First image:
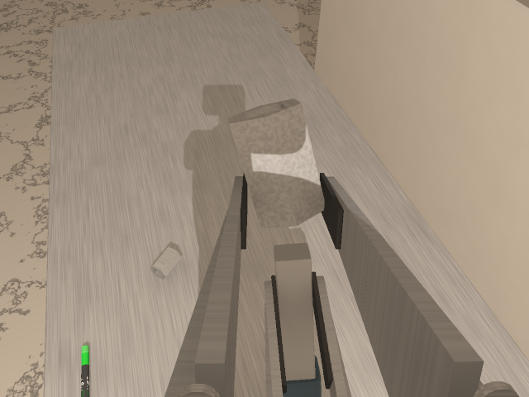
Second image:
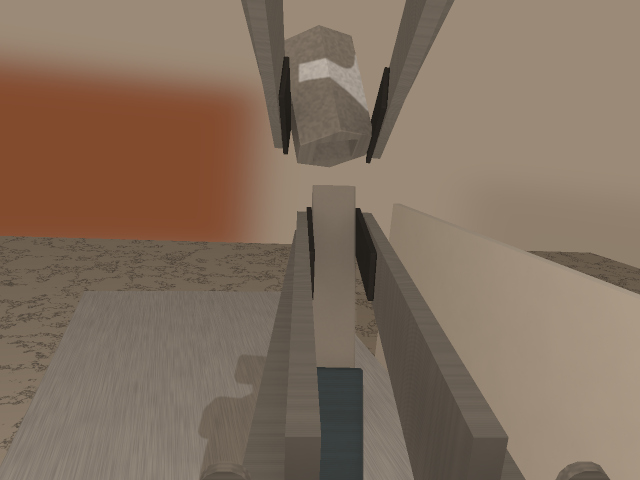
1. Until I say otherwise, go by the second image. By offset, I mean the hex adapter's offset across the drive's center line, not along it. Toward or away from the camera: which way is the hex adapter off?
Away from the camera
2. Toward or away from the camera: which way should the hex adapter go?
Toward the camera
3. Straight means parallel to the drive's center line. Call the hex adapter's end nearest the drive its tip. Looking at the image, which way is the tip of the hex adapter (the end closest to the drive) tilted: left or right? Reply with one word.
right
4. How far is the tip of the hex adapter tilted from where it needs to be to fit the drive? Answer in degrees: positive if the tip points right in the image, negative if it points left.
+11°
